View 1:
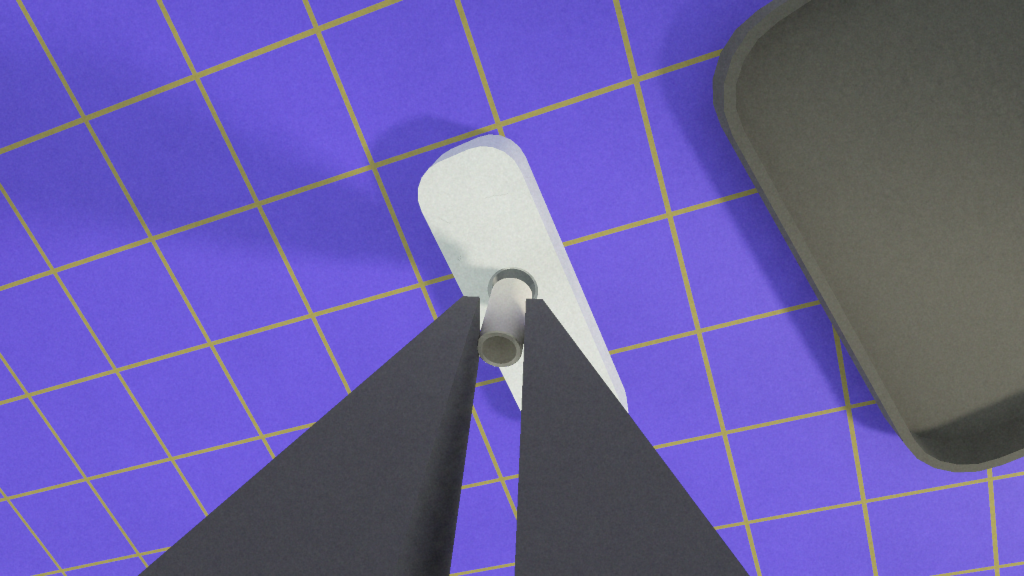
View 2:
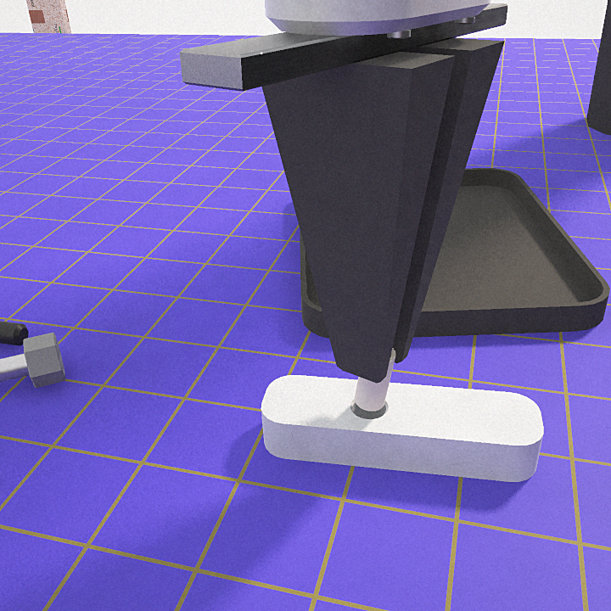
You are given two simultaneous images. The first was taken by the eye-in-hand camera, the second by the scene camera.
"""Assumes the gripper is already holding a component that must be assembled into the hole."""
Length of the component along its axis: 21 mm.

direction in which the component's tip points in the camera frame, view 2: [-0.09, 0.78, 0.62]

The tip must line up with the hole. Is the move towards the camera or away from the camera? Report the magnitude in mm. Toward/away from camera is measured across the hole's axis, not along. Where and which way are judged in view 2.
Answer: 0.0 mm

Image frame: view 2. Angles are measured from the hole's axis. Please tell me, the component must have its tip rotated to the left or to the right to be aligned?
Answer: To the right.

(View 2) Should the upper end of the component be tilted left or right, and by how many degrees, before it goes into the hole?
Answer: Left, 7.7 degrees
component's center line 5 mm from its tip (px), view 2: (371,388)
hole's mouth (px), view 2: (369,406)
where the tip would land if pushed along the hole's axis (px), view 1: (512,290)
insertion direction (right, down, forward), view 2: [0.04, 0.85, 0.52]
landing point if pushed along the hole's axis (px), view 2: (369,406)
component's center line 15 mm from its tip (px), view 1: (503,333)
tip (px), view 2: (369,399)

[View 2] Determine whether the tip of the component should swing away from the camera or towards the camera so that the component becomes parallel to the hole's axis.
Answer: towards
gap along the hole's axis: 2.8 mm
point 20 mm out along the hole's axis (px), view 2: (370,356)
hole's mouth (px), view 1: (512,290)
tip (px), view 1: (511,295)
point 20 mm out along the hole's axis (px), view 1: (504,327)
